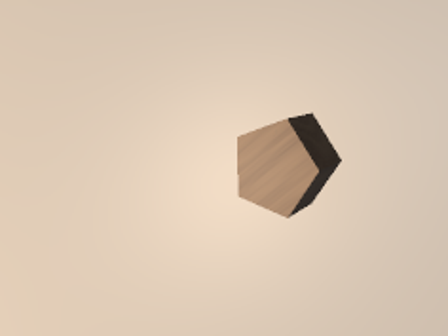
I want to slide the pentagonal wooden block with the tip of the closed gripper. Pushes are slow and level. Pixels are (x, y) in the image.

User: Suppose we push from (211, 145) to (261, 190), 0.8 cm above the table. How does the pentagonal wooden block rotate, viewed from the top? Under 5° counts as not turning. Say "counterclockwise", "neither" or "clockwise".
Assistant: counterclockwise
